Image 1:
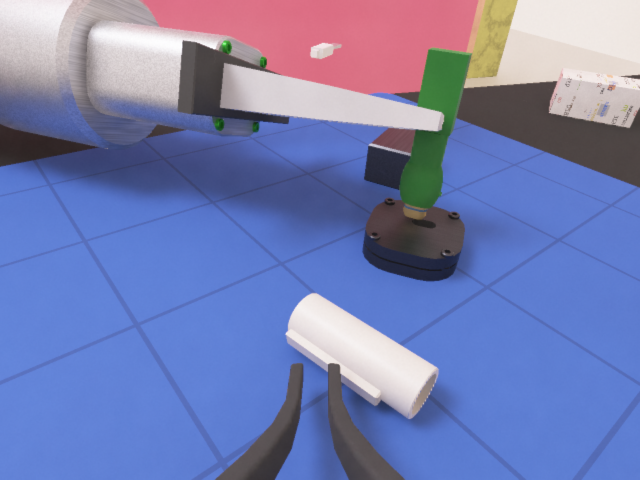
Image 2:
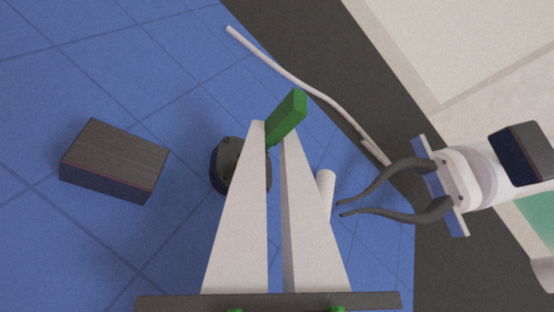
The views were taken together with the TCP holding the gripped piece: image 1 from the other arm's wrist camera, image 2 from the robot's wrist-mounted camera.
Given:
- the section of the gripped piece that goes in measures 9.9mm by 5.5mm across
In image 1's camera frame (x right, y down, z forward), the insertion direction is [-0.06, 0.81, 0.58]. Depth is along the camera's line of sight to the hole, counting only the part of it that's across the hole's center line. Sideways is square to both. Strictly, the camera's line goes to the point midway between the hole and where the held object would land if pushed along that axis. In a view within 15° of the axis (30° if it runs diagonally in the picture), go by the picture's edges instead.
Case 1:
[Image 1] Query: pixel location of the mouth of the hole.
[424, 223]

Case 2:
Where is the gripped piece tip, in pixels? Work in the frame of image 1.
[413, 216]

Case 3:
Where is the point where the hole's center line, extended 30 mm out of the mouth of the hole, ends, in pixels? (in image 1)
[439, 158]

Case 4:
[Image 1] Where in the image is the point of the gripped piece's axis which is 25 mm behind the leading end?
[425, 161]

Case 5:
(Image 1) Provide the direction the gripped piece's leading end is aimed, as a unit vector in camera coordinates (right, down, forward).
[-0.09, 0.85, 0.52]

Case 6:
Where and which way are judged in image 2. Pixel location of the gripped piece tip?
[240, 164]

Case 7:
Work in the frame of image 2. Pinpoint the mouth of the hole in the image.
[241, 159]

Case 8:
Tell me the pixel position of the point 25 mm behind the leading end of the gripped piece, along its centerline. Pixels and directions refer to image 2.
[258, 145]

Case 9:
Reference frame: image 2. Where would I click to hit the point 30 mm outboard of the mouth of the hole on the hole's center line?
[266, 137]

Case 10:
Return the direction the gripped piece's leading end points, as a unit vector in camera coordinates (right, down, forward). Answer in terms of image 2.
[-0.52, 0.46, 0.72]

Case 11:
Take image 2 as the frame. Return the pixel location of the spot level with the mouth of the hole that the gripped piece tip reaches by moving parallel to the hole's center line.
[238, 165]

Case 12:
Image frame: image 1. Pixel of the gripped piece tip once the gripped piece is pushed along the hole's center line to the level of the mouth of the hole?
[413, 219]

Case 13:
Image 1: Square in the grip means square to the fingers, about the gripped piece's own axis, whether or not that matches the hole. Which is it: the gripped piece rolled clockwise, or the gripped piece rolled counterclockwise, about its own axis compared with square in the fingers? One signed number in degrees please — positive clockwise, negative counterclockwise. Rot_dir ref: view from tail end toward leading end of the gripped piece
5

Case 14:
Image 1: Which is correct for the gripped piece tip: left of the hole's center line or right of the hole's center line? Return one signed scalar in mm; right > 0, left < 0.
-4.9

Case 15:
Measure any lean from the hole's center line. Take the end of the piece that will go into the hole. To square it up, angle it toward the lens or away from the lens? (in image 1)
Away from the lens

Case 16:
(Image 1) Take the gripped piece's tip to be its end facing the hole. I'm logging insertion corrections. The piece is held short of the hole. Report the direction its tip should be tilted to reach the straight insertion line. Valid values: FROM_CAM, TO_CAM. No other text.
FROM_CAM

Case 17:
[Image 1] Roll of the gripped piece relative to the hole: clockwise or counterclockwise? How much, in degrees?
6° clockwise

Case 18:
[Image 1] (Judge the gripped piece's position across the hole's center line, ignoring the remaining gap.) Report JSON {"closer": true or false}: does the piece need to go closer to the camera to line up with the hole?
{"closer": true}

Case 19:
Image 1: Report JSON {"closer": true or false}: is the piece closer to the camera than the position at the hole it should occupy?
{"closer": false}

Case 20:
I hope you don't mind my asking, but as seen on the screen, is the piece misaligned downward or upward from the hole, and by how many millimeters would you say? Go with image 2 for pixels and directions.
Downward, 2.0 mm

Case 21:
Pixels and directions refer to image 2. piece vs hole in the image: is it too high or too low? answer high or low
low

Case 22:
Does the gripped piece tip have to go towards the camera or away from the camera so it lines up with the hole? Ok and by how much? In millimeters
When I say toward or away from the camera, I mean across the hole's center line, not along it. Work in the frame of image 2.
4.8 mm away

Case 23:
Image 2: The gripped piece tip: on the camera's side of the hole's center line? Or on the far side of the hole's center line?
Camera's side
